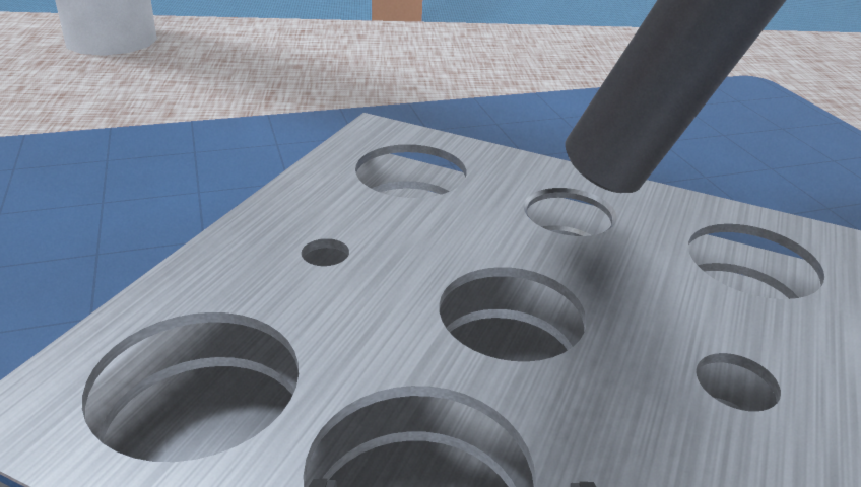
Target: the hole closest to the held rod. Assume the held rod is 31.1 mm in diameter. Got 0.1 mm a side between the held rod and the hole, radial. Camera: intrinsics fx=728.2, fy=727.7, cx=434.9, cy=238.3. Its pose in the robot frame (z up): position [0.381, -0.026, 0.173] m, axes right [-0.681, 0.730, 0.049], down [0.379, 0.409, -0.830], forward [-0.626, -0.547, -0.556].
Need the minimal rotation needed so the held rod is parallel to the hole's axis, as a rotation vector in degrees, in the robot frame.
[20, 8, 0]

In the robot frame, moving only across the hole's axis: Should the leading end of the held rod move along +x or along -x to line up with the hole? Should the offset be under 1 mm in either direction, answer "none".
+x

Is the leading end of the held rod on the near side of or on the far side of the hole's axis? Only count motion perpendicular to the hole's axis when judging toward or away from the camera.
far side

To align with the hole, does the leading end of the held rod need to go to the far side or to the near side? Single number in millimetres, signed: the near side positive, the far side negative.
4.1

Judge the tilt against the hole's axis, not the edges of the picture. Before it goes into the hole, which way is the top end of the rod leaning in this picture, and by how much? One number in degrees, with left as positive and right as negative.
-22°

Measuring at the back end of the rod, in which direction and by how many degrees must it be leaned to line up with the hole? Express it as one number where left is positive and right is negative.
+22°

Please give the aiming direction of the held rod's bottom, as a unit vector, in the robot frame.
[0.14, -0.34, -0.93]

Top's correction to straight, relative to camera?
3° away from the camera.

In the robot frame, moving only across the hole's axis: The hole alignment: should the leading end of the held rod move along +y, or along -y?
-y

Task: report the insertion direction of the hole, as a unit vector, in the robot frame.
[0.00, 0.00, -1.00]
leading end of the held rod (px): (600, 166)
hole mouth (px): (569, 210)
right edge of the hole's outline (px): (613, 218)
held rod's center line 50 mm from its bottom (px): (685, 47)
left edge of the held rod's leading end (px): (567, 148)
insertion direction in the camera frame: [-0.05, 0.83, 0.56]
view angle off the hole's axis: 60°
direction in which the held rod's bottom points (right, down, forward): [-0.39, 0.68, 0.62]
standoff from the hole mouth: 17.7 mm
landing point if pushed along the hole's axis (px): (592, 208)
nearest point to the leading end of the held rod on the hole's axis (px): (577, 168)
